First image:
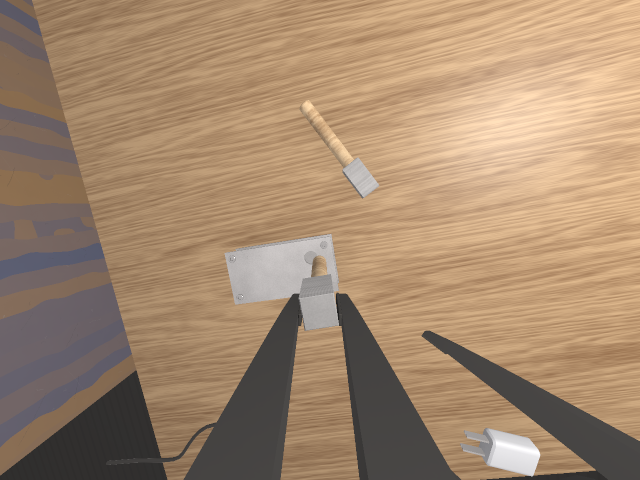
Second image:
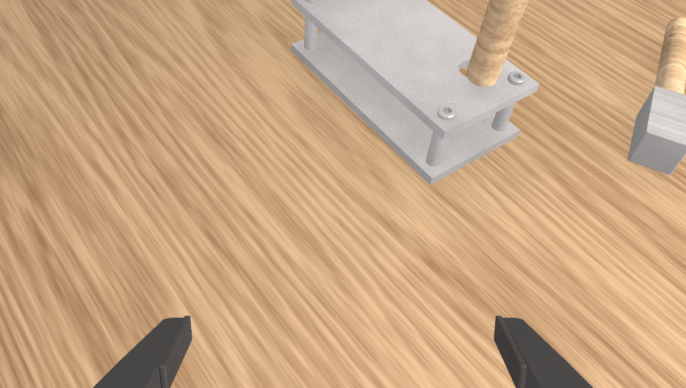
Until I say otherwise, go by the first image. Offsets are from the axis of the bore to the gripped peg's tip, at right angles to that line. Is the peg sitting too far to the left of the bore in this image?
No

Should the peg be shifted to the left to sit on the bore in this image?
Yes

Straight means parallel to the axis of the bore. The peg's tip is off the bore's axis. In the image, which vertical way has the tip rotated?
Up

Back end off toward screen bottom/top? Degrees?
Toward screen bottom, 3°

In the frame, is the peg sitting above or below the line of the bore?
Below

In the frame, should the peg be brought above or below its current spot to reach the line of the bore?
Above

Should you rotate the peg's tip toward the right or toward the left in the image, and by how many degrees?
Toward the right, 5°

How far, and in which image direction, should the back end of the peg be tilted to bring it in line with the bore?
5° to the left

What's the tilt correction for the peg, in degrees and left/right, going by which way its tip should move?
5° right
